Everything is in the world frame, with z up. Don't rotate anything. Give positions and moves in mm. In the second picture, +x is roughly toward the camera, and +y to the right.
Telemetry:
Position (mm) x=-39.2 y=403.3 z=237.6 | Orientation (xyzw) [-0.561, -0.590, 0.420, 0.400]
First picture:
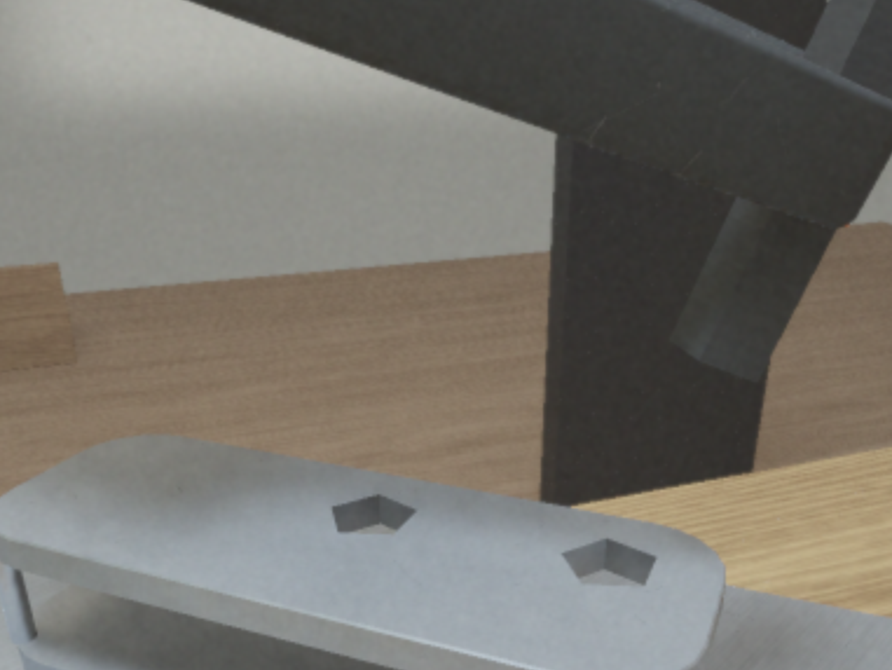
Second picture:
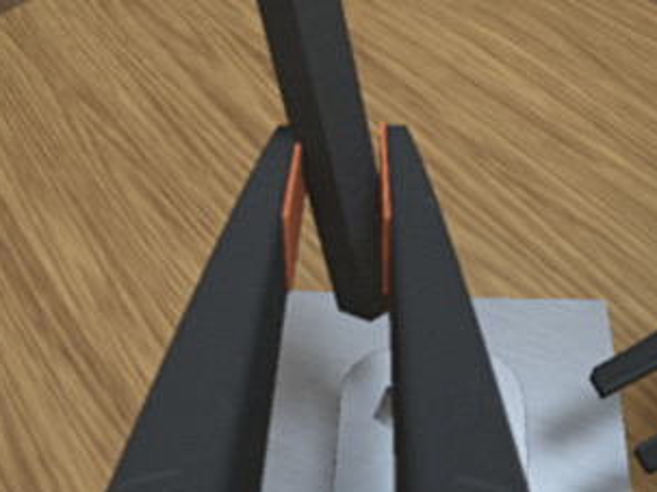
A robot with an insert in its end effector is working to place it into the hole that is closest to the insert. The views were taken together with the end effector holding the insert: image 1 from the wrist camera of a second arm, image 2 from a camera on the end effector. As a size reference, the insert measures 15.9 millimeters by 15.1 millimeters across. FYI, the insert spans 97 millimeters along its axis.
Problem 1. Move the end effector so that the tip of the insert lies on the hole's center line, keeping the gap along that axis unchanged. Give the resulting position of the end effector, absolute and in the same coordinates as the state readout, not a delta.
x=-26.9 y=413.2 z=237.6

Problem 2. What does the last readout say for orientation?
[-0.561, -0.590, 0.420, 0.400]
